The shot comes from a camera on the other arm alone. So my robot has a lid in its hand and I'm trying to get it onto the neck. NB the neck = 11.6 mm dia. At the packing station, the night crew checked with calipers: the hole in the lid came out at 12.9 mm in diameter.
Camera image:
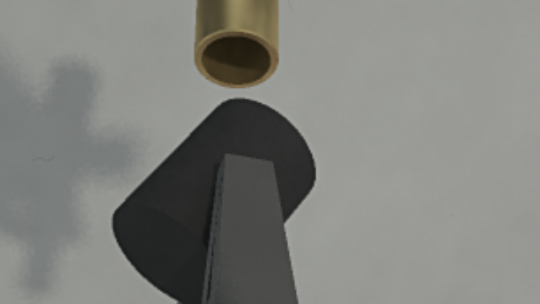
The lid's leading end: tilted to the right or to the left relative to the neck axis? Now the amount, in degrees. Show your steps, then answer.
Leading end at (263, 150)
20 mm back along its center line: (175, 248)
If it were straight, that would be at (262, 284)
The difference has a component of 87.5 px to the left
At about 8.22 px/mm, that's 87.5 / 8.22 = 10.6 mm
Its rear end leans asin(10.6 / 20) = 32° that way, so its leading end points to the right
So: 32° right

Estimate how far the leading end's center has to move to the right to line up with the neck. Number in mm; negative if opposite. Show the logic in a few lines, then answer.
Leading end at (263, 150), neck at (236, 61)
Gap along the axis ≈ 13.2 mm
Pushed straight on, it lands at (263, 73)
Its miss has a component of 27.6 px to the right
Scale that way ≈ 7.24 px/mm
Offset = 27.6 / 7.24 = 3.8 mm
So: -3.8

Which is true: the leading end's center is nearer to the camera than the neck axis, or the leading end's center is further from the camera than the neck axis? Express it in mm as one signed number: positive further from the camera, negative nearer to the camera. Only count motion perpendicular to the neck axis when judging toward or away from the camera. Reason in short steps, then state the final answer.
Leading end at (263, 150), neck at (236, 61)
Gap along the axis ≈ 13.2 mm
Pushed straight on, it lands at (263, 73)
Its miss has a component of 11.2 px further from the camera
Scale that way ≈ 5.01 px/mm
Offset = 11.2 / 5.01 = 2.2 mm
So: 2.2

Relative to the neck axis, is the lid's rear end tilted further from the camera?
No
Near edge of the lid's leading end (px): (269, 105)
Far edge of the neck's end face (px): (236, 89)
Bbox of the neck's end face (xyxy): [193, 30, 278, 89]
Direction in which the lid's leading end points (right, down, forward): [0.52, -0.69, 0.50]
